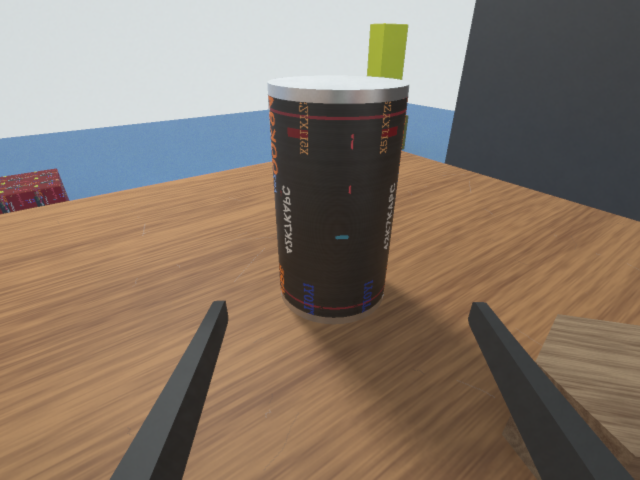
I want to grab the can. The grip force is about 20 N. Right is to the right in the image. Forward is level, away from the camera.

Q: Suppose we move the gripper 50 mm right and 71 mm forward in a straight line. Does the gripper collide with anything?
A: Yes
